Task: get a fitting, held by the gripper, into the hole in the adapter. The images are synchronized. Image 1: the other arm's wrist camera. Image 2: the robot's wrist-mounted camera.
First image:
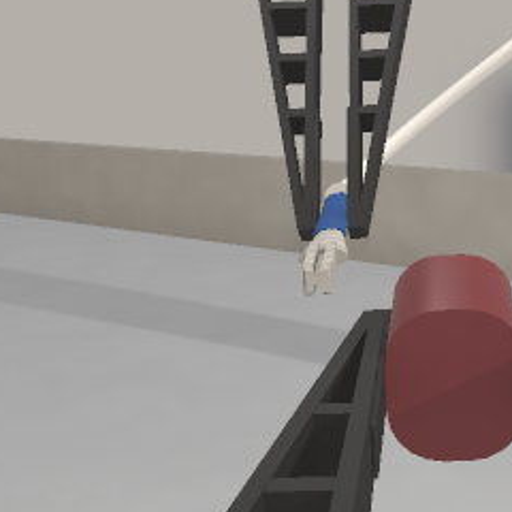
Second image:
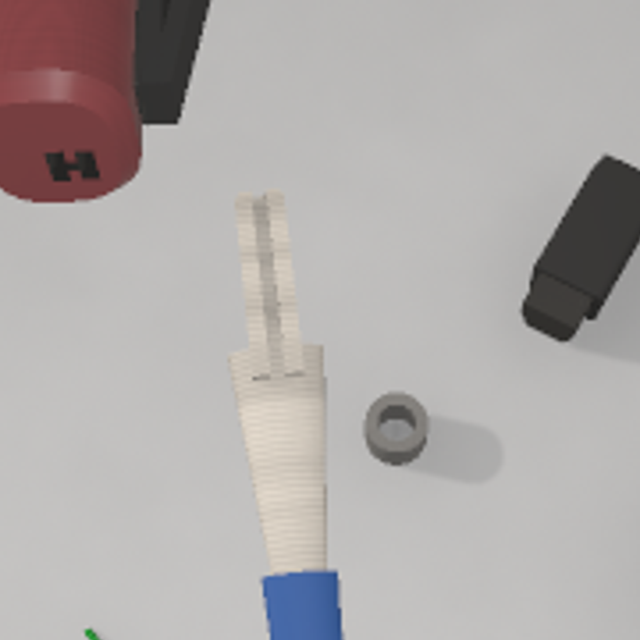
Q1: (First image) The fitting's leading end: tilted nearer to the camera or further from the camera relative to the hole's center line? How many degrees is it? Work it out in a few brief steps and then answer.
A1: Leading end at (317, 281)
50 mm back along its center line: (333, 221)
If it were straight, that would be at (350, 186)
The difference has a component of 36.1 px further from the camera
At about 4.44 px/mm, that's 36.1 / 4.44 = 8.1 mm
Its back end leans asin(8.1 / 50) = 9° that way, so its leading end points nearer to the camera
Answer: nearer, 9°

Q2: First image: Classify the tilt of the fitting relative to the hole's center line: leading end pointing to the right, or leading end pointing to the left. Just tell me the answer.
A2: right
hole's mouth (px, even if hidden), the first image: (440, 329)
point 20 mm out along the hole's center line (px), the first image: (440, 275)
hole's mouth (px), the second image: (72, 166)
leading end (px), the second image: (259, 198)
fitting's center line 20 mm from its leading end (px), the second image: (280, 395)
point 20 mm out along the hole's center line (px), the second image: (61, 336)
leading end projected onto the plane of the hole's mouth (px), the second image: (258, 129)
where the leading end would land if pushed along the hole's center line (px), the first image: (309, 304)

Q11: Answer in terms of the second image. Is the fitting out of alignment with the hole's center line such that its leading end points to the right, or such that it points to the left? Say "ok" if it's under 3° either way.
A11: left

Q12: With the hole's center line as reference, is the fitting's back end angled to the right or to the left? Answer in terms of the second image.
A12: right

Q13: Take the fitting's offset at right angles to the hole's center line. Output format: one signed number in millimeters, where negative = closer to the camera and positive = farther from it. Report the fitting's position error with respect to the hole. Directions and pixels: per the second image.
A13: -7.2
